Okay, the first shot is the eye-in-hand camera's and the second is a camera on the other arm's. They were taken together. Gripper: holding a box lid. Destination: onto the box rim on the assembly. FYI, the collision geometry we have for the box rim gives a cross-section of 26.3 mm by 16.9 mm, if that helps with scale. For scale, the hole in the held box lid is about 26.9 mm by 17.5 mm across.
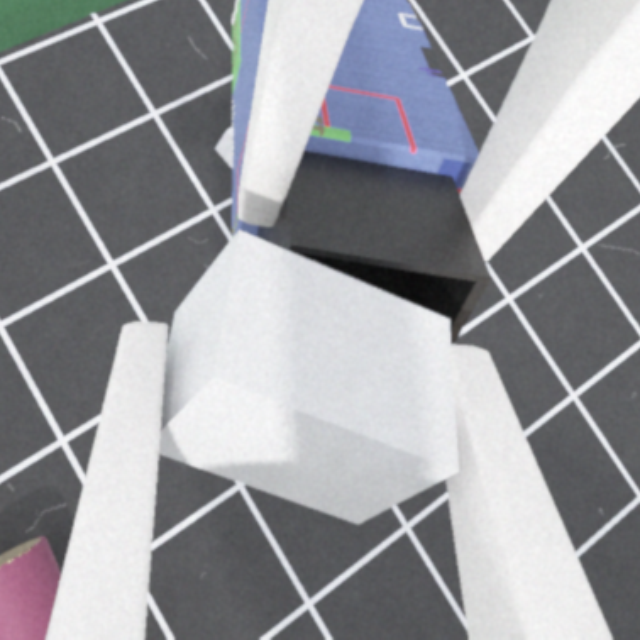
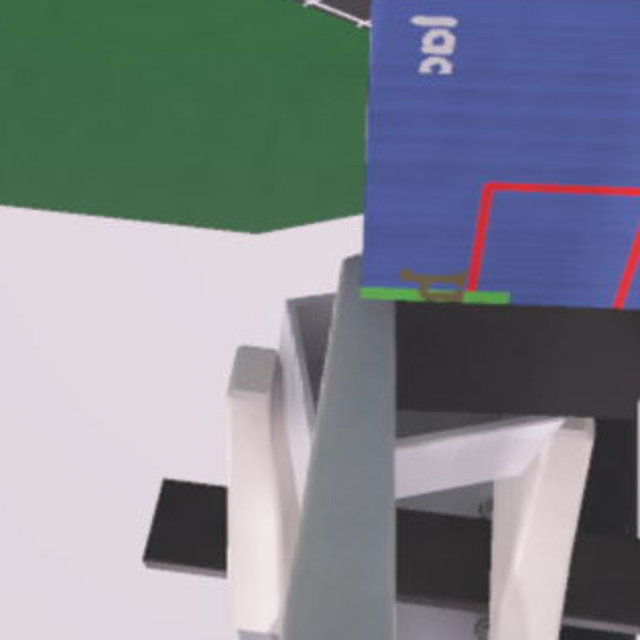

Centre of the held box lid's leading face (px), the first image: (306, 313)
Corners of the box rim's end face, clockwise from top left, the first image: (290, 244), (491, 277), (443, 364), (260, 336)
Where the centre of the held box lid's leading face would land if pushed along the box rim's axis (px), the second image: (423, 343)

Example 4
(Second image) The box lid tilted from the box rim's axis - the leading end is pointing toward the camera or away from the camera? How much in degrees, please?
Toward, 9°

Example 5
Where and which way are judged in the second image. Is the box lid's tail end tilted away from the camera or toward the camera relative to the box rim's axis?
Away
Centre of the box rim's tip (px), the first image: (371, 308)
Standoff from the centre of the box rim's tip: 2.7 mm
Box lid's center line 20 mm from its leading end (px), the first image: (294, 458)
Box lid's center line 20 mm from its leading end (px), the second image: (396, 419)
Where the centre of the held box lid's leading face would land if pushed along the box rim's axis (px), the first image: (305, 299)
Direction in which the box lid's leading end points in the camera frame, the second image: [0.12, -0.61, -0.79]
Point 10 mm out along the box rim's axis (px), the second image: (492, 396)

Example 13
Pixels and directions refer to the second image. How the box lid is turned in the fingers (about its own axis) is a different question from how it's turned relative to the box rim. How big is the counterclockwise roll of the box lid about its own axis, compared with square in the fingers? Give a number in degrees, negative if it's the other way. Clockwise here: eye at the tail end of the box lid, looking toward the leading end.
-19

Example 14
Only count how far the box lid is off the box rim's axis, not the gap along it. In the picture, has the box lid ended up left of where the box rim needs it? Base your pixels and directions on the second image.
Yes

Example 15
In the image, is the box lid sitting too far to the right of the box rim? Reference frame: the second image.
No
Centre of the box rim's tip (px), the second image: (502, 347)
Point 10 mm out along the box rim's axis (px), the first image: (382, 366)

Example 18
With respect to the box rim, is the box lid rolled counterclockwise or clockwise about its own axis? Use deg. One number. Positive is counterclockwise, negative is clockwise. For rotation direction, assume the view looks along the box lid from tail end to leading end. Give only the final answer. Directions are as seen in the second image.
-14

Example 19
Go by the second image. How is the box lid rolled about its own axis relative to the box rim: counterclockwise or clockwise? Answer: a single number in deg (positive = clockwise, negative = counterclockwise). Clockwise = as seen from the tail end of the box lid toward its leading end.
14
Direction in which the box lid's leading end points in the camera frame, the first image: [0.16, -0.72, 0.67]
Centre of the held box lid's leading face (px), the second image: (422, 357)

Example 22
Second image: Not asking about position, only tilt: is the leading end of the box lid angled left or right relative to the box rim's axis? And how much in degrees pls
Right, 8°
